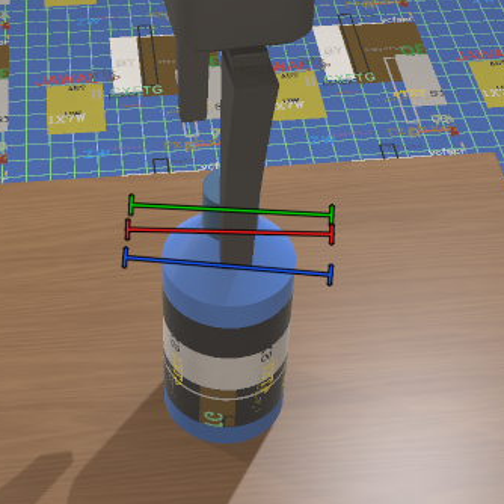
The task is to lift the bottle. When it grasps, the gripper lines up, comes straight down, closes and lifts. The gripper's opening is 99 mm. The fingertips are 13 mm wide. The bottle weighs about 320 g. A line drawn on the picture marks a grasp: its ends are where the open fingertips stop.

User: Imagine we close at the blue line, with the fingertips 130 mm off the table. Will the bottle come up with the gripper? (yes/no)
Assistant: no
